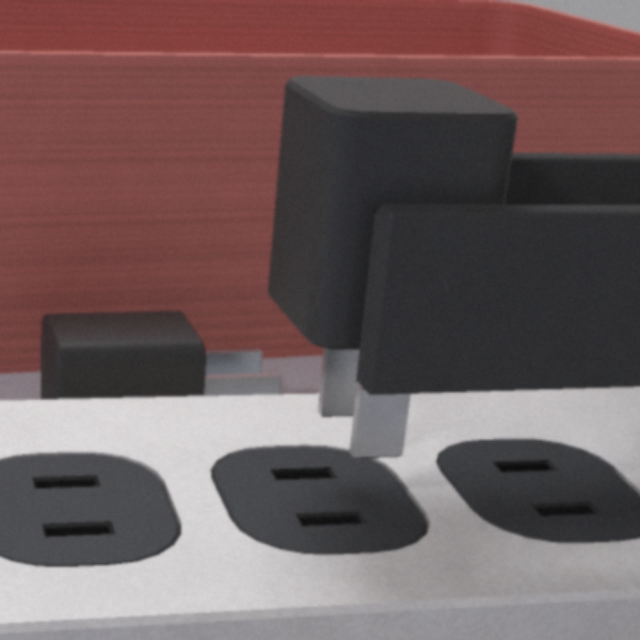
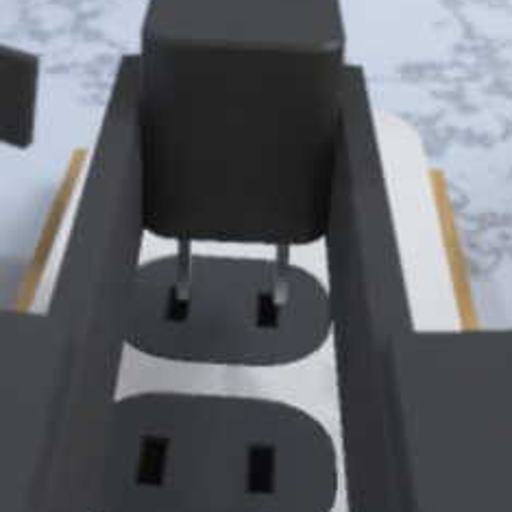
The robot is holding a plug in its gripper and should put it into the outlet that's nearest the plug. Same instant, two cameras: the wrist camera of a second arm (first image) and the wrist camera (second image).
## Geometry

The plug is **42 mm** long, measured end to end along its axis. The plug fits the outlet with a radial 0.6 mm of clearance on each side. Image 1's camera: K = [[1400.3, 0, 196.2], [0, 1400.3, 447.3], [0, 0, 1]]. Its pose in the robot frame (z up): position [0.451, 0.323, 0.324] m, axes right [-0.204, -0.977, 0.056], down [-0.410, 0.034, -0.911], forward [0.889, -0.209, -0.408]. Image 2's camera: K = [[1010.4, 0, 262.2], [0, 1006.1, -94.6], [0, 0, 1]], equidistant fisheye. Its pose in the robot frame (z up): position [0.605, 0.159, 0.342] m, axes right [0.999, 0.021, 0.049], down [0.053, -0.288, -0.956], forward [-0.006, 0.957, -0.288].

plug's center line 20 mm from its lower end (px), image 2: (237, 164)
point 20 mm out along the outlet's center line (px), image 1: (332, 344)
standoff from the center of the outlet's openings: 7.4 mm
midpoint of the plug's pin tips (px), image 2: (231, 288)
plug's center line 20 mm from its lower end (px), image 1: (376, 280)
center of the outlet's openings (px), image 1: (317, 495)
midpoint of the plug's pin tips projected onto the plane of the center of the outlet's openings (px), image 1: (352, 489)

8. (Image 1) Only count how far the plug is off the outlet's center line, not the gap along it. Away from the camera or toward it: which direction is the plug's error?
Away from the camera.

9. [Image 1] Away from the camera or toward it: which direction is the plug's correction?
Toward the camera.
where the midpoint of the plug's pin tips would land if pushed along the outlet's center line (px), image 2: (230, 329)
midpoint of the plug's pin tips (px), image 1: (358, 435)

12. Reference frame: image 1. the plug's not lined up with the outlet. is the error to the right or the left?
to the right

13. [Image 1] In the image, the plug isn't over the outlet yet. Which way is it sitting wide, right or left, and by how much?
Right, 4.3 mm
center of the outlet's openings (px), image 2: (222, 306)
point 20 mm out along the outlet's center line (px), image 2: (227, 191)

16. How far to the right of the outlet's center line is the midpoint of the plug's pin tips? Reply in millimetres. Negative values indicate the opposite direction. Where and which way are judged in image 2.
1.2

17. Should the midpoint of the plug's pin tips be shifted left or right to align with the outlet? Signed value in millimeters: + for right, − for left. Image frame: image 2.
-1.2
